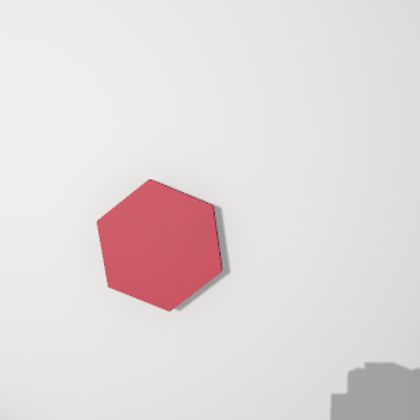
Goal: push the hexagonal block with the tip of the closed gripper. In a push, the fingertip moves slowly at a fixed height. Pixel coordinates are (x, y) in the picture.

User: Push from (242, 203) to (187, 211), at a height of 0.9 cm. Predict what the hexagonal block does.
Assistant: It slides, and turns counterclockwise by about 10° (seen from above).
